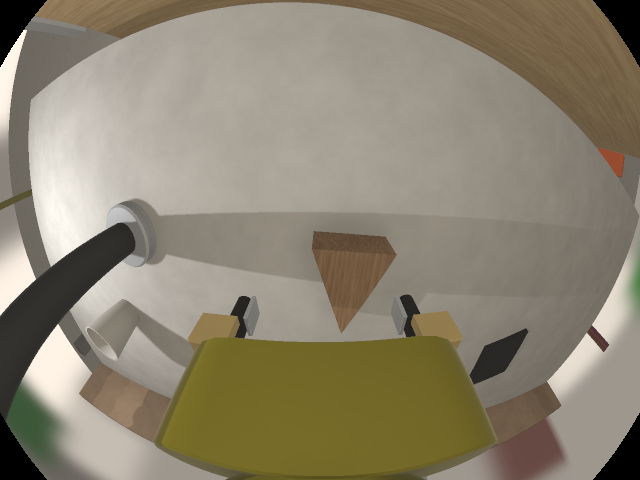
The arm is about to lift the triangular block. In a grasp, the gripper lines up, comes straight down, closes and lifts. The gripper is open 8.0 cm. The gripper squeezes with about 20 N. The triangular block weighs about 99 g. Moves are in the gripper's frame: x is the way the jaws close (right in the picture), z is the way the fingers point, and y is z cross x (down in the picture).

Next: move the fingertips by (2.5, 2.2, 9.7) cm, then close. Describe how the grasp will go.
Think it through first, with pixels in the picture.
Open fingertips: (310, 259) and (388, 258)
Their height above the table: 1.8 cm
Way in: clear.
The fingers overlap it by 2.4 cm from their tips.
Width at the pads: 6.5 cm
Once gripped, the pads press on it about 20° from head-on.
Weight: about 99 g
Center of mass: (348, 272), 1.4 cm horizontally from the middle of where it's gripped
The pads can hold that.
Answer: It's held firmly, and lifts cleanly.
